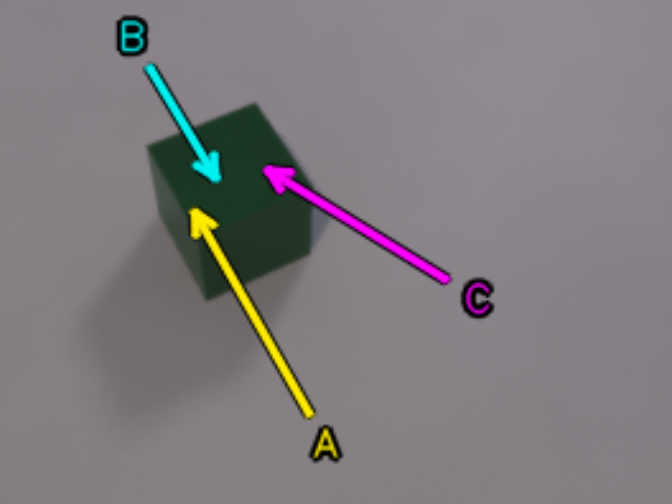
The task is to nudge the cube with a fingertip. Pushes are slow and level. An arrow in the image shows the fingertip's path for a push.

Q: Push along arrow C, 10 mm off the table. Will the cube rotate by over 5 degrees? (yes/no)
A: yes
